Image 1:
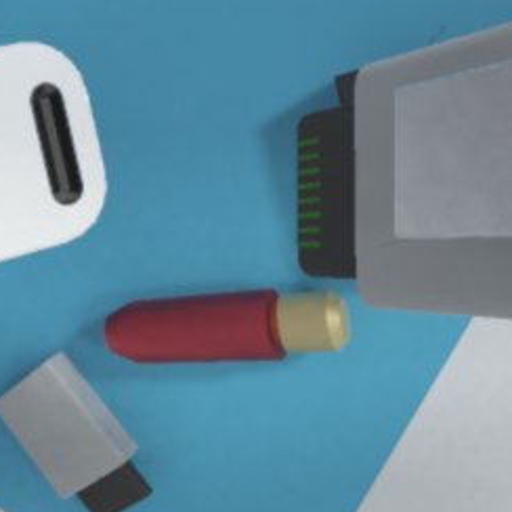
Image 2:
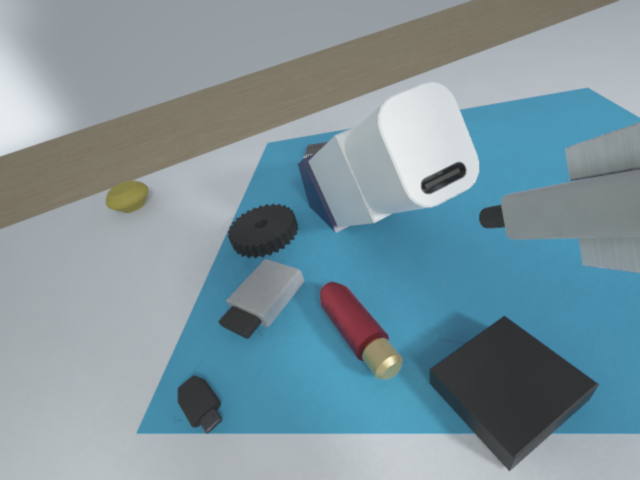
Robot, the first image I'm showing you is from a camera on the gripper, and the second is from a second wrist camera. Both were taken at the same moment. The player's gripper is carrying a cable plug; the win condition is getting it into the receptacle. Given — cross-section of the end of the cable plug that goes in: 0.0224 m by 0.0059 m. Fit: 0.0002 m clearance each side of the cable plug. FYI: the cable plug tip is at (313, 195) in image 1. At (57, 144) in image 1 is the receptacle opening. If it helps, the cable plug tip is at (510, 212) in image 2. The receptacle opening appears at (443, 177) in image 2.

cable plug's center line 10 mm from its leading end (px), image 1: (380, 188)
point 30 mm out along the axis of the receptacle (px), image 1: (153, 115)
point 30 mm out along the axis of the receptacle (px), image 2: (500, 161)
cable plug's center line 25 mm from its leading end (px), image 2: (607, 201)
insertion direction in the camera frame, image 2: [-0.27, 0.00, 0.96]
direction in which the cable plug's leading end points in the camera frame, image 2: [-0.27, 0.02, 0.96]
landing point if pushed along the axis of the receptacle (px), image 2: (424, 221)
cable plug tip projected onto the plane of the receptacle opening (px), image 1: (131, 210)
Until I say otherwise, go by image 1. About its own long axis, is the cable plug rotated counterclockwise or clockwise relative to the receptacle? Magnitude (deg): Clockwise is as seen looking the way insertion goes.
clockwise, 14°
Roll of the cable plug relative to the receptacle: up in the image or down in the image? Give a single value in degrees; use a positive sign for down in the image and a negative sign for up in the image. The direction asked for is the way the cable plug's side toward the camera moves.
-14
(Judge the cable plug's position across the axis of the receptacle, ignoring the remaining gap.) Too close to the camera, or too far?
Too far.
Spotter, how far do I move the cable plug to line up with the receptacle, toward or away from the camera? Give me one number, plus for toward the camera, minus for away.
+13.3 mm
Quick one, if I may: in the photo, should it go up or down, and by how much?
Up, 15.0 mm
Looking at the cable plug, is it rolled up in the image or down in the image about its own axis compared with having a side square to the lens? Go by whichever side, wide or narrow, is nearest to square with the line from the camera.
up
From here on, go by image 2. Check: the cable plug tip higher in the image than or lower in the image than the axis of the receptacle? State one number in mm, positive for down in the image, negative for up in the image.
15.8
